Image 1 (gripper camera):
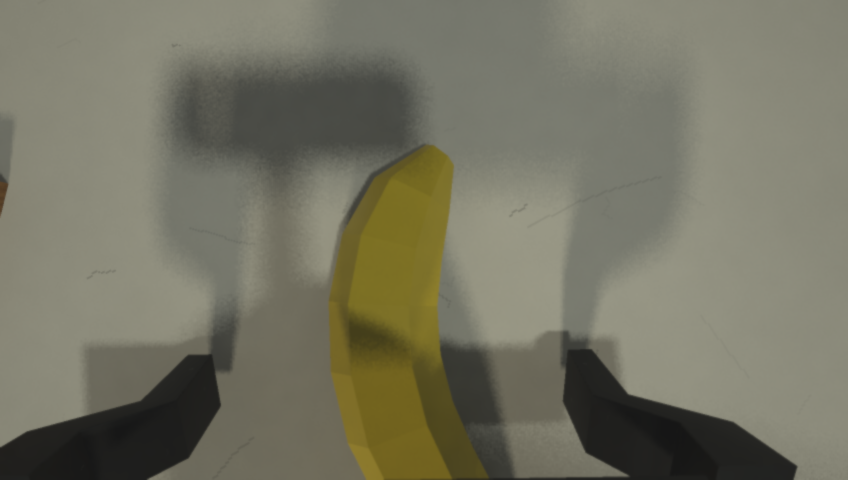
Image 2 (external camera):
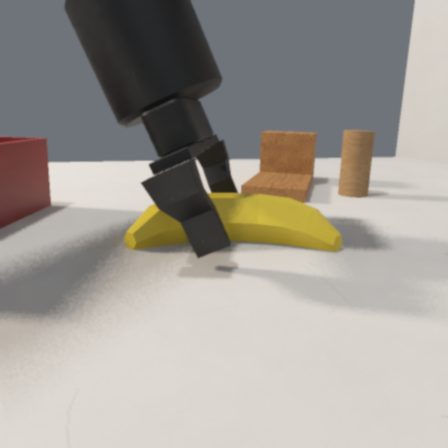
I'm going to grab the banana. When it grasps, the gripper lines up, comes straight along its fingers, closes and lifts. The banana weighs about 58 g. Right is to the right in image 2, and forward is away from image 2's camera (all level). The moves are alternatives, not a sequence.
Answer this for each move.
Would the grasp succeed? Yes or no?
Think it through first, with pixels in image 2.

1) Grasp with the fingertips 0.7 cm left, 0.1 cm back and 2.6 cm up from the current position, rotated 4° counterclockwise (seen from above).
Open fingertips: (209, 198) and (216, 171)
Their height above the table: 3.5 cm
Way in: clear.
Between the pads: nothing. They close 0.4 cm short of it.
Answer: No

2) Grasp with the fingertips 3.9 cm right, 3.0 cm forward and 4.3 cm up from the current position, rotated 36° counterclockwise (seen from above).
Open fingertips: (243, 146) and (340, 160)
Their height above the table: 5.2 cm
Way in: clear.
Between the pads: nothing. They close 4.9 cm to the side of it.
Answer: No
